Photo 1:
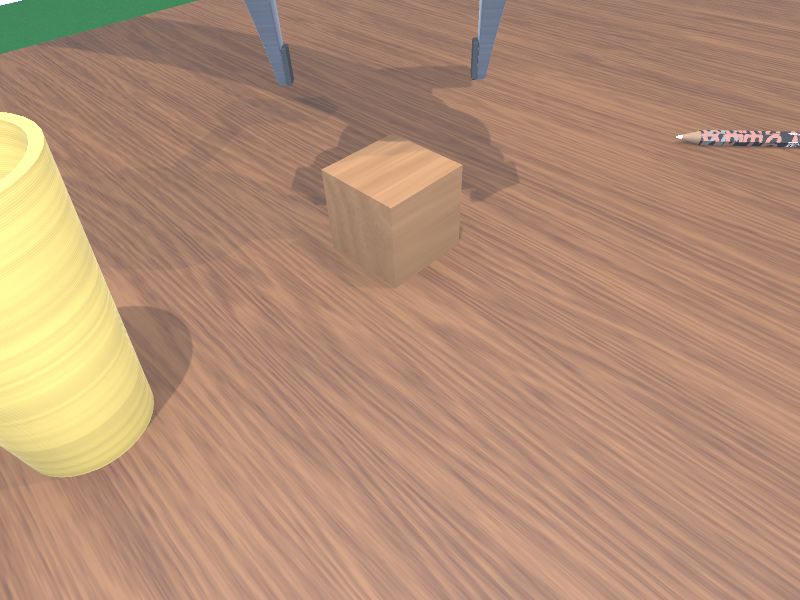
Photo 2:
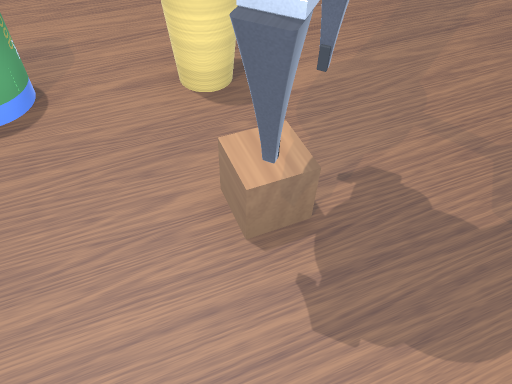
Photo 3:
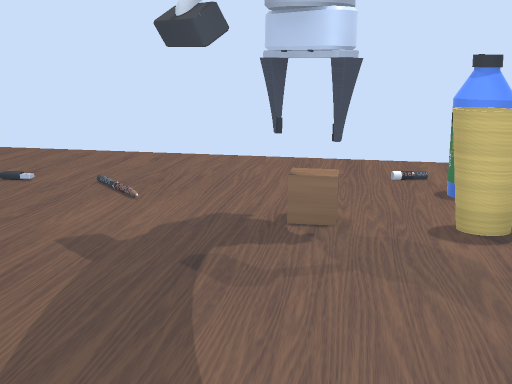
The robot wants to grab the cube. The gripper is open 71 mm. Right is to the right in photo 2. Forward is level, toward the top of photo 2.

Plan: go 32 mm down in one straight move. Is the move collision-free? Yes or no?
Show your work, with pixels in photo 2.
Path of the gripper's tip: (299, 108) to (293, 157)
Height above the table: 73 mm to 41 mm
Nothing is in the way.
Answer: Yes
